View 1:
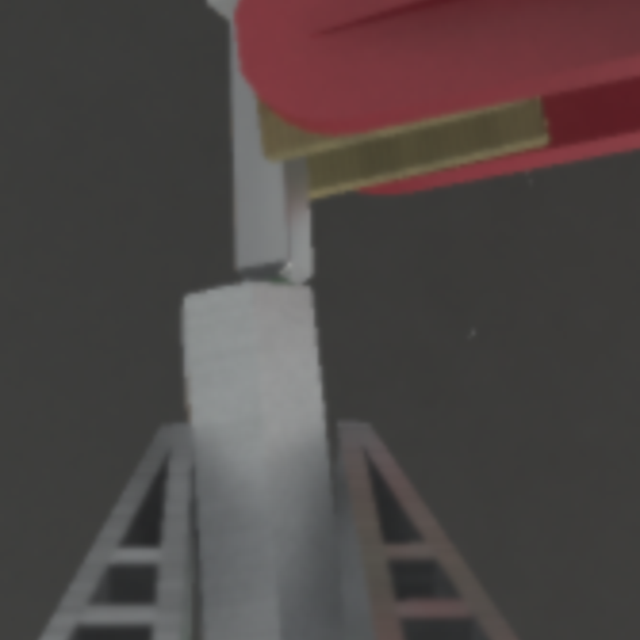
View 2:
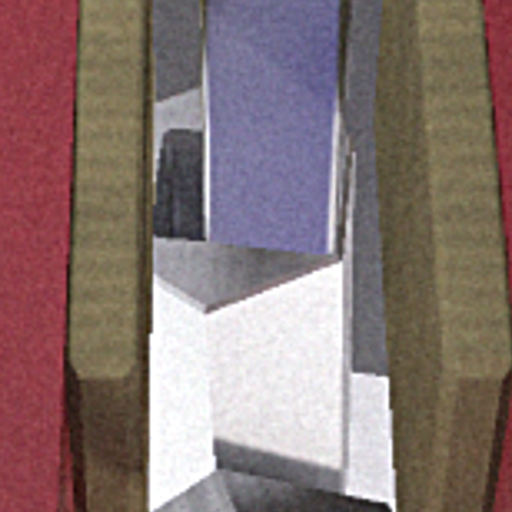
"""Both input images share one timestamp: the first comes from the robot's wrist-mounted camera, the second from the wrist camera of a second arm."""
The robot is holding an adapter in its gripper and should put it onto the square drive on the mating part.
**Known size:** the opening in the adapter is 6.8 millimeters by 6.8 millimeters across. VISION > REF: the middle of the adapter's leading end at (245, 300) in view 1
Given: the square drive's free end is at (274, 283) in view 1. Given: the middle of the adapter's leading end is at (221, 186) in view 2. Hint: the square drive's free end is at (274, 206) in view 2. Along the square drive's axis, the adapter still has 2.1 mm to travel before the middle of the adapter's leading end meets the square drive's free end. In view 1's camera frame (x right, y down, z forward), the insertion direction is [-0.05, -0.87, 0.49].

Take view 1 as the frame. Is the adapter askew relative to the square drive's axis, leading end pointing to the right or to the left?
Left
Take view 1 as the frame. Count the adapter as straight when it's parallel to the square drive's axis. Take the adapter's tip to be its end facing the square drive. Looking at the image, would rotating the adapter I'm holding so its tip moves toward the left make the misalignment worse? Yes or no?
Yes
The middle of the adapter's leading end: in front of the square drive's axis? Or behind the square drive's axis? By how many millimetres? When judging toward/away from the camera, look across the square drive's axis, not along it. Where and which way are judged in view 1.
In front, 2 mm
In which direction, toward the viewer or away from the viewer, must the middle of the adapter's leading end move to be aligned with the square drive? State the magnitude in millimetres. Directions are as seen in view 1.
Away, 2 mm
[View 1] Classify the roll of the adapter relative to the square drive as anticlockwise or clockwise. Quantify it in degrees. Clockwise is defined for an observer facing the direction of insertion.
Clockwise, 1 deg
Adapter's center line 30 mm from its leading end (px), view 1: (270, 615)
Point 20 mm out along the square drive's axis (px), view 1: (282, 482)
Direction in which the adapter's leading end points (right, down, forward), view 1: [-0.10, -0.87, 0.48]
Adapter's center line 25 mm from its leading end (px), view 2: (233, 429)
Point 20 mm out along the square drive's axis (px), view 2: (270, 392)
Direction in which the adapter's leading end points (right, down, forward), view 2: [-0.04, -0.65, -0.76]
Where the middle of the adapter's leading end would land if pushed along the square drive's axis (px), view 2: (221, 164)
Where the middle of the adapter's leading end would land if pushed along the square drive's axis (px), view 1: (244, 280)
